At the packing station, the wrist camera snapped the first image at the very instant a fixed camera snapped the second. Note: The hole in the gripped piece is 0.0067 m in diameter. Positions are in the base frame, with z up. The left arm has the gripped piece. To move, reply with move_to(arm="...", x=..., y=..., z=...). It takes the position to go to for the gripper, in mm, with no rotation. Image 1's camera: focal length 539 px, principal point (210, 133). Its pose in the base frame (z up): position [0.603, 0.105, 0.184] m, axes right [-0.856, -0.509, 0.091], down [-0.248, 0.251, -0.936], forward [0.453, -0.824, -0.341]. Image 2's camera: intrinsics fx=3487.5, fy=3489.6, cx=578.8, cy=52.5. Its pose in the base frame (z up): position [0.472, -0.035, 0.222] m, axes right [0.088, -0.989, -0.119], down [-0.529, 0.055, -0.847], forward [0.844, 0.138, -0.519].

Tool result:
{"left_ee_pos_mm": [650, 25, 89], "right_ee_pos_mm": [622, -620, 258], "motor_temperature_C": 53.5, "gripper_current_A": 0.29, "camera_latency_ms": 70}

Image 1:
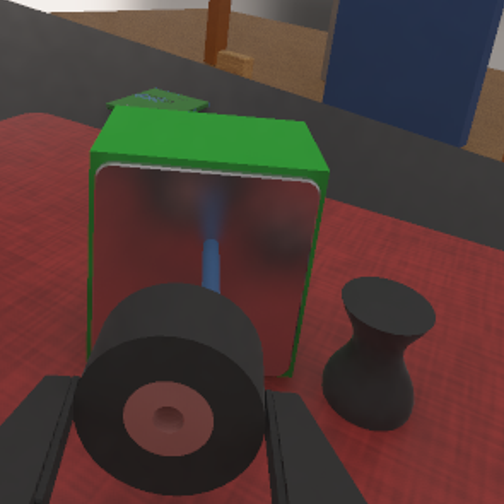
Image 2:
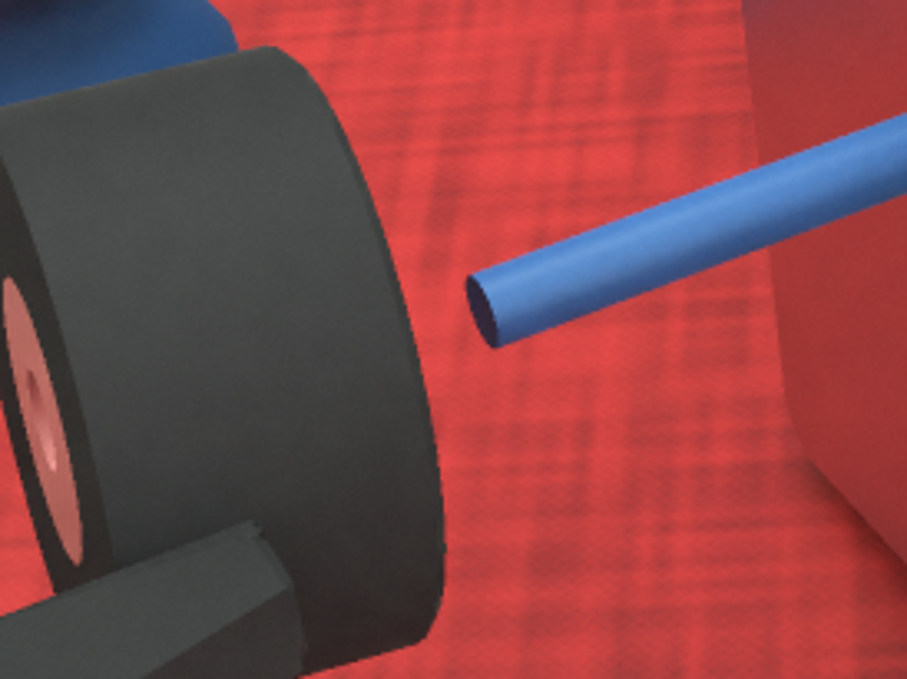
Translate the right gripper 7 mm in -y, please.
move_to(arm="right", x=622, y=-627, z=258)
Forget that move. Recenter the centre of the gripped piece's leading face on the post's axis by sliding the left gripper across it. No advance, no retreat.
move_to(arm="left", x=644, y=21, z=93)
